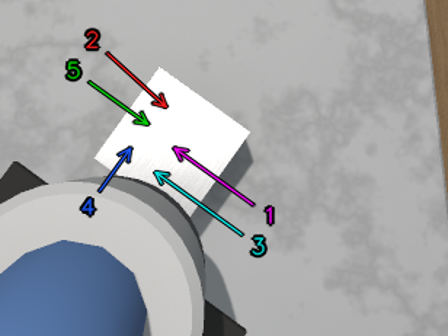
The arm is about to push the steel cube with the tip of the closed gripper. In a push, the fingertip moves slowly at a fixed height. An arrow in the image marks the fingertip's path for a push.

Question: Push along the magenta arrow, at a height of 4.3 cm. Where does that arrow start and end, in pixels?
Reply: From (253, 204) to (174, 148)

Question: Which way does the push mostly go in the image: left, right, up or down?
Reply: left

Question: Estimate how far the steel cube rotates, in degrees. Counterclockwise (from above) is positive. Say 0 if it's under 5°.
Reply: 0
